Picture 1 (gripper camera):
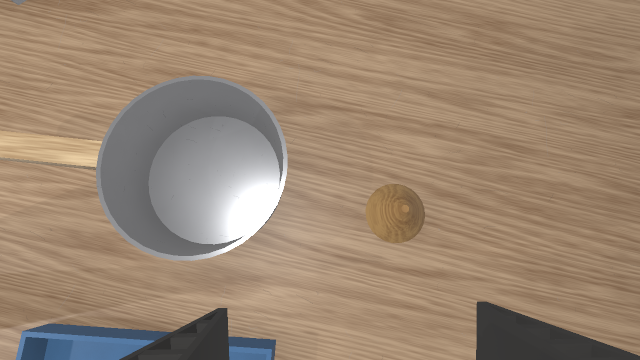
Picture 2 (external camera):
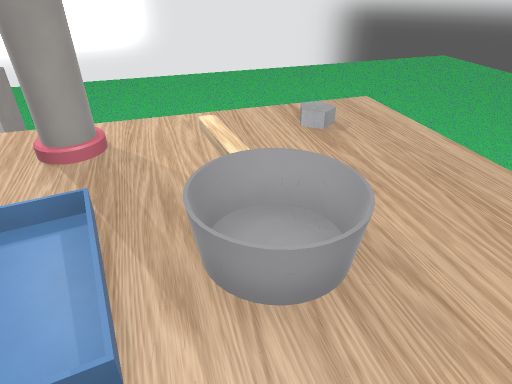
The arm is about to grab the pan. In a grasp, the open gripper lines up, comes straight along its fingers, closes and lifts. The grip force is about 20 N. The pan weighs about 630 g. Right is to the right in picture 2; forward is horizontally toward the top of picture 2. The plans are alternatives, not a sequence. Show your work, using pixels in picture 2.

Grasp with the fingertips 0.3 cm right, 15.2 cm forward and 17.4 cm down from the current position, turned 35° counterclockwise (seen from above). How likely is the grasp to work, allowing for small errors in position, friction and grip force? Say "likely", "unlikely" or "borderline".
Open fingertips: [215, 192] and [292, 211]
Their height above the table: 4.0 cm
Way in: a finger hits the pan at [193, 178].
Answer: unlikely

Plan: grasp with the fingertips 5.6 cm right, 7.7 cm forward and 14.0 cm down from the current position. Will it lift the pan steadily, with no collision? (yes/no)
Open fingertips: [298, 195] and [376, 255]
Their height above the table: 7.4 cm
Way in: clear.
Between the pads: nothing. They close 1.0 cm short of it.
Answer: no
